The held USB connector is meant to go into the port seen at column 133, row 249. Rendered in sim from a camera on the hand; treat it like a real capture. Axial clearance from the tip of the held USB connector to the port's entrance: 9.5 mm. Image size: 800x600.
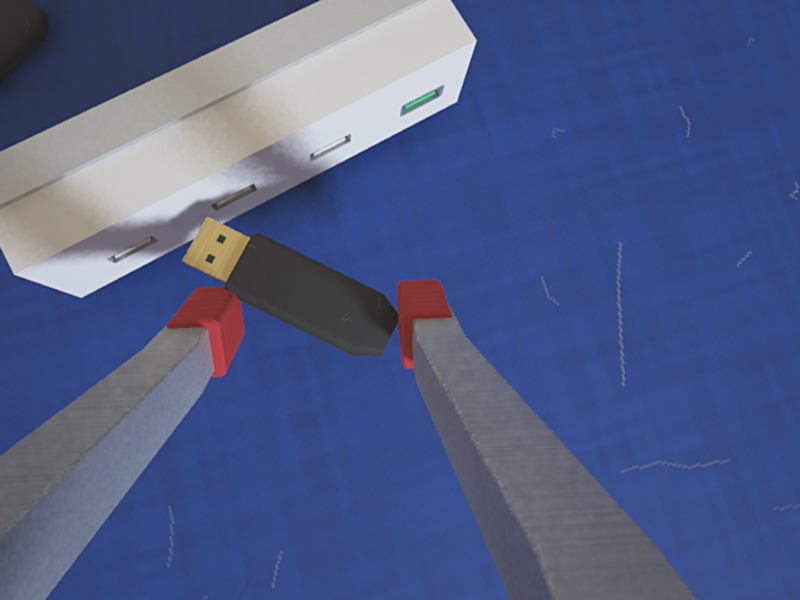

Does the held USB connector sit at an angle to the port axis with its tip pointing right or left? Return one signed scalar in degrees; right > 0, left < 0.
-33
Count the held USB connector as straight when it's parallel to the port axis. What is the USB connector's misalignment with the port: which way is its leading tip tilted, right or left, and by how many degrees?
Left, 33 degrees
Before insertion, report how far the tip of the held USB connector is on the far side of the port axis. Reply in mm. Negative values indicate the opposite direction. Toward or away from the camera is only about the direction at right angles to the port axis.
-12.6
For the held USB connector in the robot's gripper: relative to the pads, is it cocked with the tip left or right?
Left
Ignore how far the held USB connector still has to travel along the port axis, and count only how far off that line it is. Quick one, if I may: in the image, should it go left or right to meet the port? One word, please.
left
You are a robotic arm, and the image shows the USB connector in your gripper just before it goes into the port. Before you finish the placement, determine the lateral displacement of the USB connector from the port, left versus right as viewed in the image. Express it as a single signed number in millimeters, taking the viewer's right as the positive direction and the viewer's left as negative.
+14.2 mm
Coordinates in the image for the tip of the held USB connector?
(197, 240)
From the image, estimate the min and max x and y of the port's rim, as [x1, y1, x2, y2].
[106, 235, 158, 263]
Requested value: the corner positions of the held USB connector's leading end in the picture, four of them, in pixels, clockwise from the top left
(206, 216), (212, 221), (187, 264), (181, 260)
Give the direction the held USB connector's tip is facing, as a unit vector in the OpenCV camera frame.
[-0.90, -0.44, 0.02]
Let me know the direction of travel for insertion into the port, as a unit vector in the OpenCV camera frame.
[-0.51, -0.86, 0.11]
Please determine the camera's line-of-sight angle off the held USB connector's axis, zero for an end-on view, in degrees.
68 degrees
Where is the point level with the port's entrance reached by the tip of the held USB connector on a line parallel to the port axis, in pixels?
(178, 207)
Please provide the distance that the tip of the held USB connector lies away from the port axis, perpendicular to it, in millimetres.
19.0 mm
